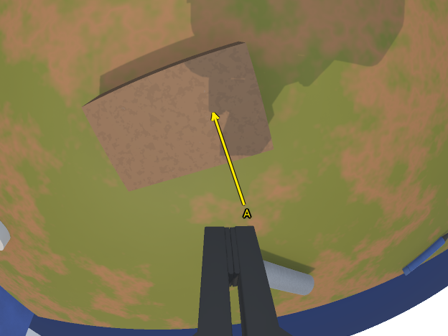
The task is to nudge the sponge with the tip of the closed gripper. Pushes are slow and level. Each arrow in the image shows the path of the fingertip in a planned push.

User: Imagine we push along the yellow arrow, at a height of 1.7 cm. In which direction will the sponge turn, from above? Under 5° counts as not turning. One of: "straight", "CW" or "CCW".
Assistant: CCW
